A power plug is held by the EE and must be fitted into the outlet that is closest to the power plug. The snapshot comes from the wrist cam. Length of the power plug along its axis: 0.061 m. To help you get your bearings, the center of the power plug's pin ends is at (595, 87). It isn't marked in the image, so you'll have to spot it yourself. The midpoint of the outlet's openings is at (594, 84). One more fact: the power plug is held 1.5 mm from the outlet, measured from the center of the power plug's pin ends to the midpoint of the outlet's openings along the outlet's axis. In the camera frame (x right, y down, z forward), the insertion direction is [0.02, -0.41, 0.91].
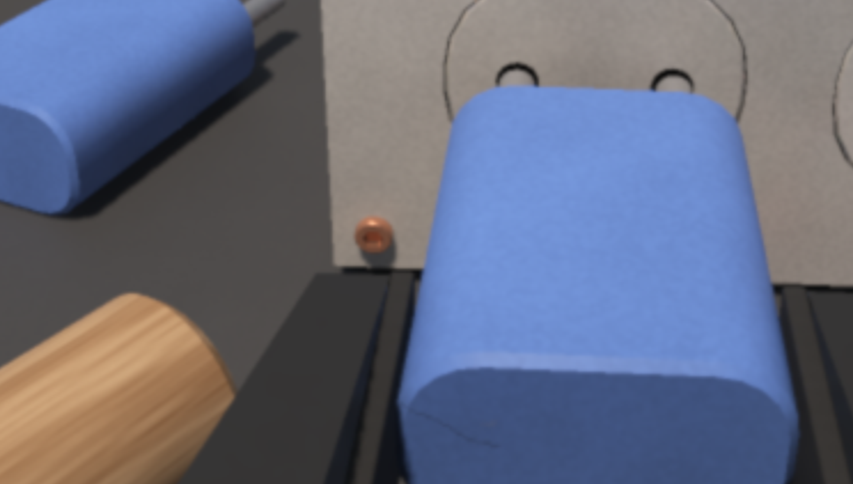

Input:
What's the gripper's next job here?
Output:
It's lined up and straight, so push it straight in.
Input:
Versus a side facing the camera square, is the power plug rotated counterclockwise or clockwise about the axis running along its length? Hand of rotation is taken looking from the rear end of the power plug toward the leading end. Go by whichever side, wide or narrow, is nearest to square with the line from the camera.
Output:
Clockwise
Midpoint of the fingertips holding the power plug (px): (595, 335)
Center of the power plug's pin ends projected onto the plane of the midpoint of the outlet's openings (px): (595, 81)
